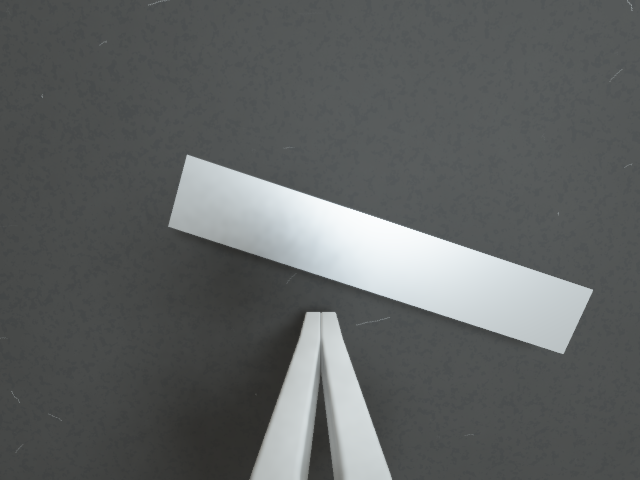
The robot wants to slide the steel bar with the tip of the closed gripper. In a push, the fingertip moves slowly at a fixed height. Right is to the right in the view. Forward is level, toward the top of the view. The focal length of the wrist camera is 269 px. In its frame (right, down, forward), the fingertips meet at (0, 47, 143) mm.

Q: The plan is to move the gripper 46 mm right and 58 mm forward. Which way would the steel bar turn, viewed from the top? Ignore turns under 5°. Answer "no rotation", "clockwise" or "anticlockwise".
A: no rotation

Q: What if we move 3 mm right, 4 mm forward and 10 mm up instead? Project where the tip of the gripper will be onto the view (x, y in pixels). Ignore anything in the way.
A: (326, 330)

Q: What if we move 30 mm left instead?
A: (263, 328)
